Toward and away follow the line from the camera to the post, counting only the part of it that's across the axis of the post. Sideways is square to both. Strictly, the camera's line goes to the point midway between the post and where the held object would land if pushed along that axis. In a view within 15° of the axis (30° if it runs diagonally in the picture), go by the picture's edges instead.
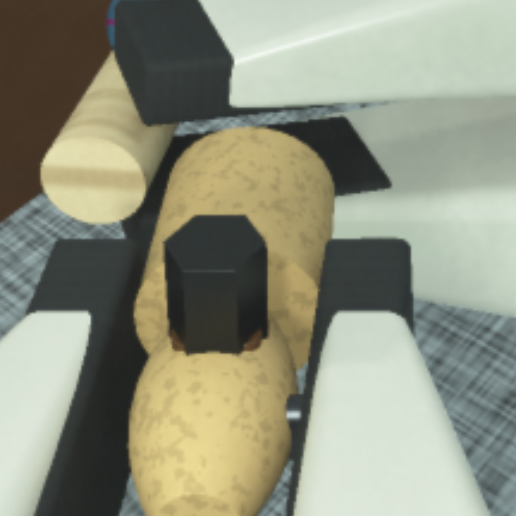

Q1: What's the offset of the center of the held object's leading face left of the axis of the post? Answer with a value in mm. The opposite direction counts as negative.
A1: -17

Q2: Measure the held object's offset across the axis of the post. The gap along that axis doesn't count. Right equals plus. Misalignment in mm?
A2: 17 mm

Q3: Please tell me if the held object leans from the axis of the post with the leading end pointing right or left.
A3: left

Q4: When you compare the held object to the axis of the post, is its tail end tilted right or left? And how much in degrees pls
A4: right, 5.6 degrees

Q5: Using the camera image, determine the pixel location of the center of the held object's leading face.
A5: [251, 194]

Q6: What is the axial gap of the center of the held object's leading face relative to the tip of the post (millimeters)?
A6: 3 mm

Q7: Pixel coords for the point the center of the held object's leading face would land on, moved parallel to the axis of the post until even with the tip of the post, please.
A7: [257, 178]

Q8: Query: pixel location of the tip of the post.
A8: [93, 181]

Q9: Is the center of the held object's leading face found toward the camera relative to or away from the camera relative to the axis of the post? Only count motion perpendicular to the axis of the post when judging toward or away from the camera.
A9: toward

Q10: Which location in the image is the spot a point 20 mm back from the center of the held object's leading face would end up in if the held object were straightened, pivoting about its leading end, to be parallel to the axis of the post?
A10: [210, 316]
